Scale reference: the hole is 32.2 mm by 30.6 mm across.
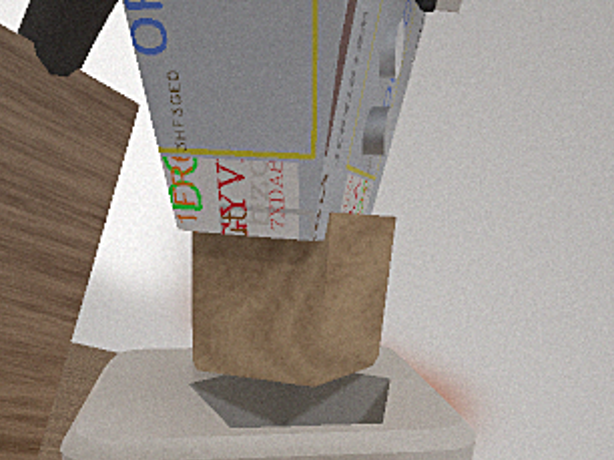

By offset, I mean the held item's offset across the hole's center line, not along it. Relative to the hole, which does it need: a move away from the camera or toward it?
toward
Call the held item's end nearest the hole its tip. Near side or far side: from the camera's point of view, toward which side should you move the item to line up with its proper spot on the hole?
Near side
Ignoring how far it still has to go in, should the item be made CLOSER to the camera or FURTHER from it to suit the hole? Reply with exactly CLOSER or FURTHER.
CLOSER
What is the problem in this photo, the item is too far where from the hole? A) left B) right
A
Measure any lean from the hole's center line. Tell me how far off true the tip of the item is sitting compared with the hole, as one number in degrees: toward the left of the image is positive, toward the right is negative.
3°
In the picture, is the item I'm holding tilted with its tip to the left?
Yes
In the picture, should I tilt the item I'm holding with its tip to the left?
No
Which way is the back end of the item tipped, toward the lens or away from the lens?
Away from the lens
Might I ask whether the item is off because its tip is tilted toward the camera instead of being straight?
Yes
